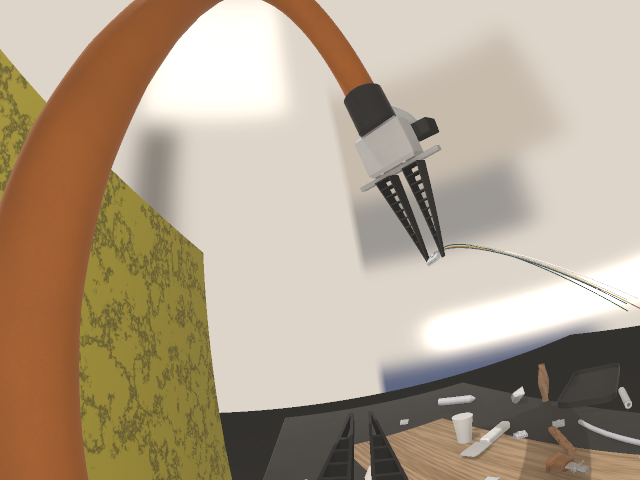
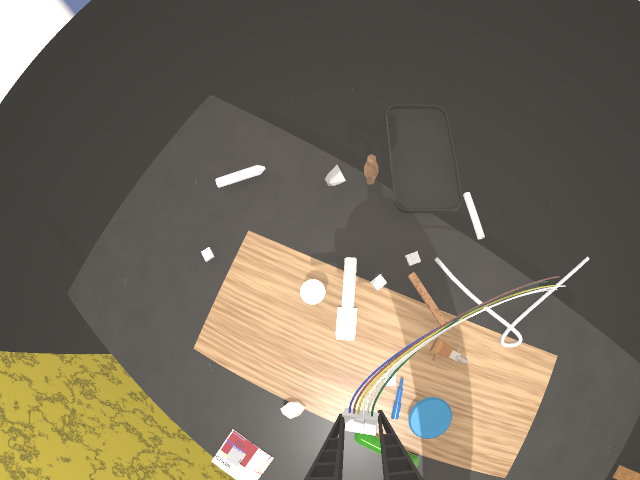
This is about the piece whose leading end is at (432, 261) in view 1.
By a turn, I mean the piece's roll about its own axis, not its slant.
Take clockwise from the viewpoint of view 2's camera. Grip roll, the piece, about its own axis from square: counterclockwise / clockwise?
Clockwise

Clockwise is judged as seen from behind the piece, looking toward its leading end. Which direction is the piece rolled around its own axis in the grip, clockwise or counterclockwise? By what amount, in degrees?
Clockwise, 16.3°

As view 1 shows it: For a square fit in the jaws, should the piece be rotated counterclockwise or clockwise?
Clockwise
